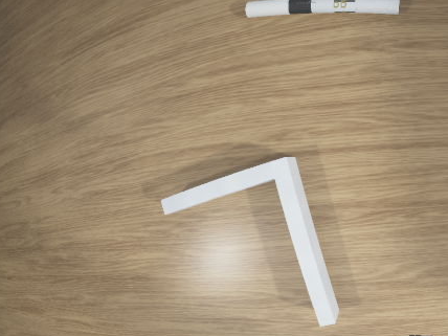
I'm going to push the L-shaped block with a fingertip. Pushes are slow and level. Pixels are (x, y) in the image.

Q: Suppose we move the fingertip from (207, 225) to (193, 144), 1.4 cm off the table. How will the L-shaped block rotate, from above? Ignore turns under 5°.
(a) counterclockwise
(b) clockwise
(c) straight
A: b
